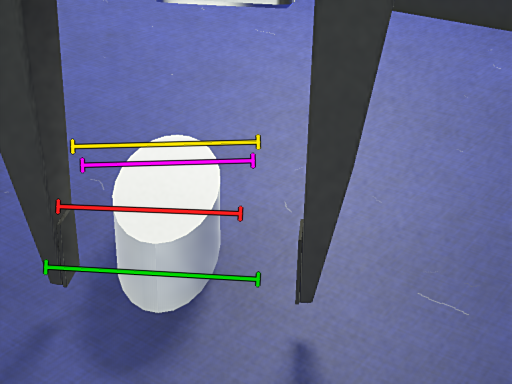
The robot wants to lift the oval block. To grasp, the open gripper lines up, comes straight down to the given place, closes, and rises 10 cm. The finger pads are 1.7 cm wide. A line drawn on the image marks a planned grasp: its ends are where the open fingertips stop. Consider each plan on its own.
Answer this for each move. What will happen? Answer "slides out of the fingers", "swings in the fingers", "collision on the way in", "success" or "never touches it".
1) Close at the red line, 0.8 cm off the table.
success
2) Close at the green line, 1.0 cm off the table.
success
